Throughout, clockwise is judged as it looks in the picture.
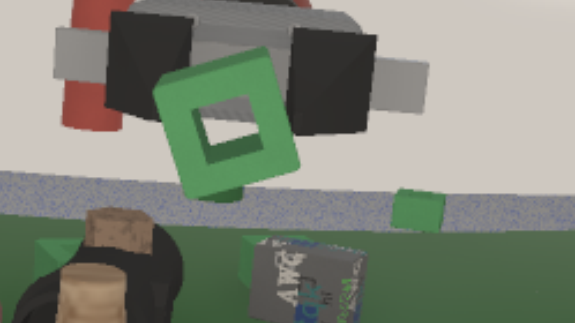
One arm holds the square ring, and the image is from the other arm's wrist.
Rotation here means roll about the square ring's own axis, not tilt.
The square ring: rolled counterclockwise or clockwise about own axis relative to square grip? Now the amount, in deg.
Counterclockwise, 21°
